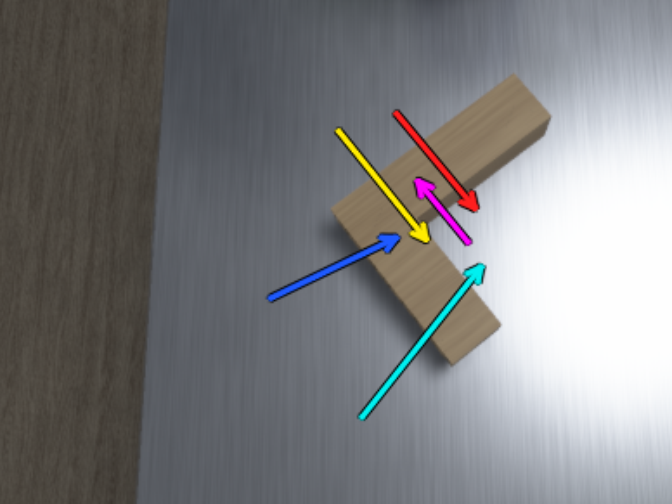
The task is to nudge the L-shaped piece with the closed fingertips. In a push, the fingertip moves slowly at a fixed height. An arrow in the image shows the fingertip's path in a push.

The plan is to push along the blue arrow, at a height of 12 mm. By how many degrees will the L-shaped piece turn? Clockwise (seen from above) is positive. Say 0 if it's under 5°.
0
